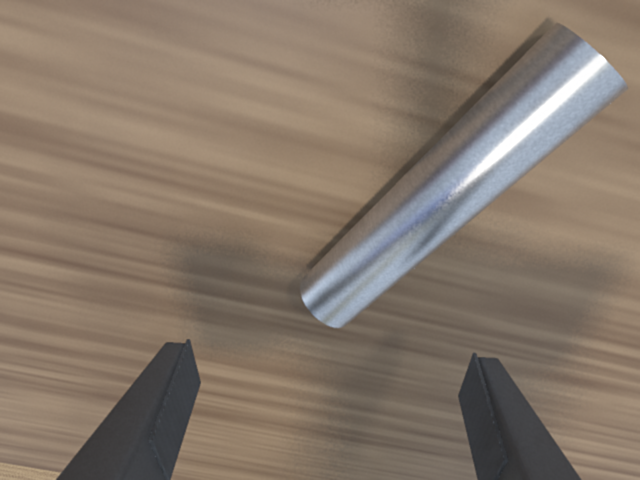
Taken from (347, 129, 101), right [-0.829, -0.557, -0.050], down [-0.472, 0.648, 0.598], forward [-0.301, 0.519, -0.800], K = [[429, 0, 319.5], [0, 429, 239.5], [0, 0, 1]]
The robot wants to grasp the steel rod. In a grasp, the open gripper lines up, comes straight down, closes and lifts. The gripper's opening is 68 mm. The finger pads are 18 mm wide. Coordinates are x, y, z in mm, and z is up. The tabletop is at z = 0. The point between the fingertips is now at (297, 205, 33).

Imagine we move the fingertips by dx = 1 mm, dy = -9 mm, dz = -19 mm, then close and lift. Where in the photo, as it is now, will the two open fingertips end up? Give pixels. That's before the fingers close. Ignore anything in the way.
(224, 288) and (469, 298)

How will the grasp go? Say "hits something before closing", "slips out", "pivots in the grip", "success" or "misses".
slips out

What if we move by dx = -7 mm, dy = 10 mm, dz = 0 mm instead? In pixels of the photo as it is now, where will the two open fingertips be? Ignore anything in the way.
(206, 390) and (457, 403)
